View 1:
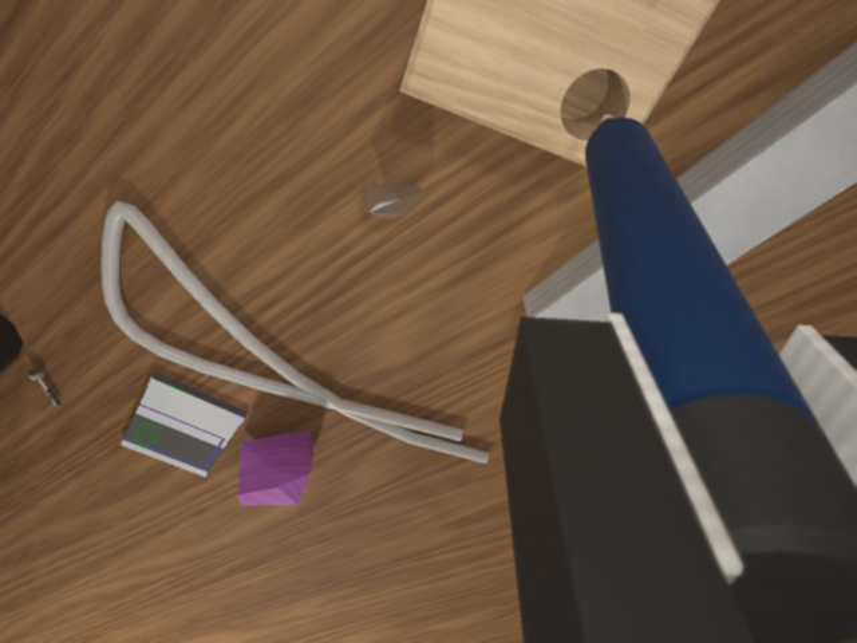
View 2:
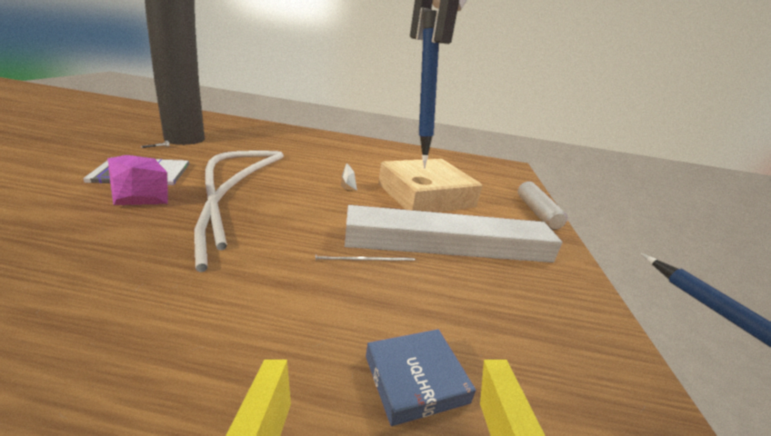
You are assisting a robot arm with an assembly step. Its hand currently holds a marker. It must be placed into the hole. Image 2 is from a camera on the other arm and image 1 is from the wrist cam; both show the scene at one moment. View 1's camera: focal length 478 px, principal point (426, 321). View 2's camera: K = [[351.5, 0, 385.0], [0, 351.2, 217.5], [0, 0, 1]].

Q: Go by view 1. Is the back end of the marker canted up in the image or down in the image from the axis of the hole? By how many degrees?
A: 1° up

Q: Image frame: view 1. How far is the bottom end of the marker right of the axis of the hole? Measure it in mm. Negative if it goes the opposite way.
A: 0.0

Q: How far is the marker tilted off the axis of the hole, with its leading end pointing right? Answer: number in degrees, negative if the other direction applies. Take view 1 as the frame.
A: 10

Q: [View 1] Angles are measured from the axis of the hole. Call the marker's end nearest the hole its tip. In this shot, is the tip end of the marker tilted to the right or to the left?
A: It's tilted to the right.

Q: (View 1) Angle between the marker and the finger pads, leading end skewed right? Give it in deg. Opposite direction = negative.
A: 10
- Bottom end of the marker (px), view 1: (605, 117)
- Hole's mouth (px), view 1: (594, 106)
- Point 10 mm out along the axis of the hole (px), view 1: (603, 115)
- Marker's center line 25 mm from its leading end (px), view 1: (615, 143)
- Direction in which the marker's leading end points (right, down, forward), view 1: [0.21, -0.58, 0.79]
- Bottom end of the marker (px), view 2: (424, 168)
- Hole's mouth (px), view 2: (422, 180)
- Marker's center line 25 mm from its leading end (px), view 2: (425, 140)
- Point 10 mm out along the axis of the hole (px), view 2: (424, 170)
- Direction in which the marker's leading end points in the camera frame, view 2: [-0.01, 0.93, 0.36]
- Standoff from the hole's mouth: 12.1 mm
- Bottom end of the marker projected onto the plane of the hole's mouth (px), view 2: (422, 180)
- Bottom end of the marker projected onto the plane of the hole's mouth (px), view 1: (594, 105)
